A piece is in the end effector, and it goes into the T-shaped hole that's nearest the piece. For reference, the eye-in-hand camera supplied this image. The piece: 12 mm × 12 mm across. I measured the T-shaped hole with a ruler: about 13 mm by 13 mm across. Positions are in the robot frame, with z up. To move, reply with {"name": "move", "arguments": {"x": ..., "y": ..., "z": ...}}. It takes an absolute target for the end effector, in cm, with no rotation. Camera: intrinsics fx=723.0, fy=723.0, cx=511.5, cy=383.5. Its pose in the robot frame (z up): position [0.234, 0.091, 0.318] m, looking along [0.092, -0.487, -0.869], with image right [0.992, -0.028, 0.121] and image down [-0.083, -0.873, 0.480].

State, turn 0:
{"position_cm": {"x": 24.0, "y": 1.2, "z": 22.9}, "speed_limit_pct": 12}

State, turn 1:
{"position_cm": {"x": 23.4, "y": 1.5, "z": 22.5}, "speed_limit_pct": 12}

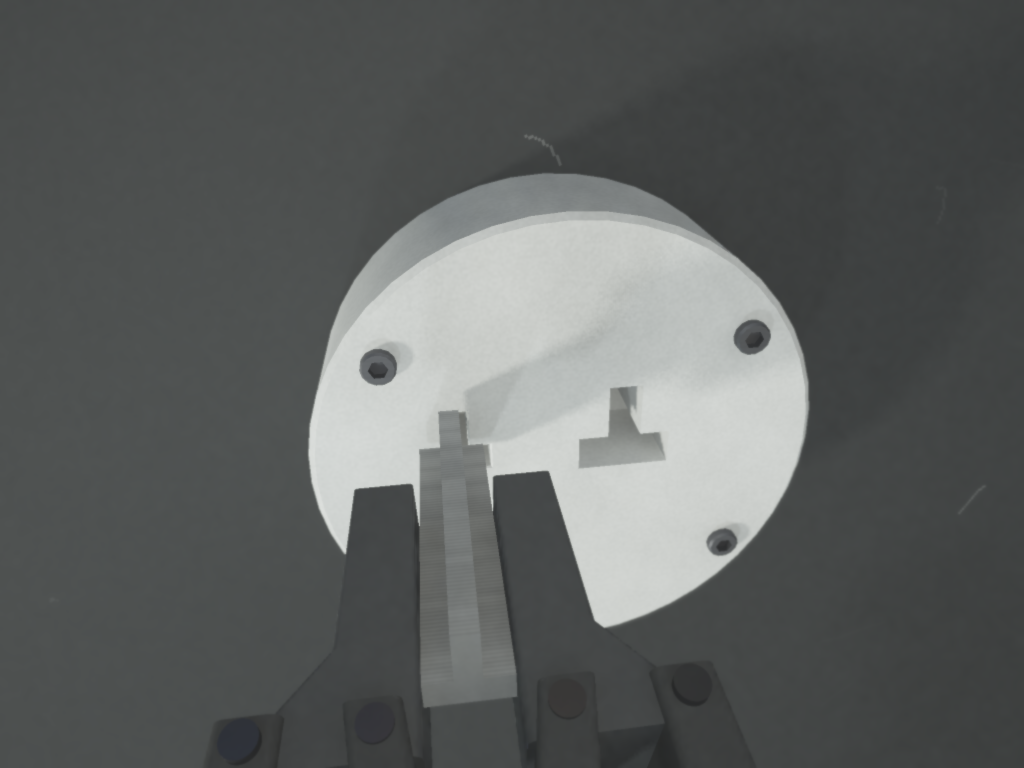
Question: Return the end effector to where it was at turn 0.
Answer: {"name": "move", "arguments": {"x": 24.0, "y": 1.2, "z": 22.9}}
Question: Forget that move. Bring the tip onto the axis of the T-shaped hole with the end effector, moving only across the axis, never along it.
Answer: {"name": "move", "arguments": {"x": 23.5, "y": 1.2, "z": 22.5}}
